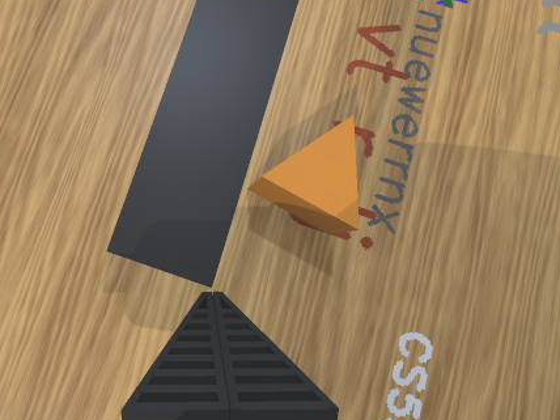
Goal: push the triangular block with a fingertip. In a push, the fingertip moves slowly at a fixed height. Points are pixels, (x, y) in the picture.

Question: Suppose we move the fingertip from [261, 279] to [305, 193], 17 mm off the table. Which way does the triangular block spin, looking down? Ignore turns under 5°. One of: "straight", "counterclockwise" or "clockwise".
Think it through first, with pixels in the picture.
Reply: In the picture, it goes mostly up.
The center of mass is at [311, 179].
The push's line passes through the center of mass.
Pushing up, through the center of mass, slides it with almost no turn.
Answer: straight
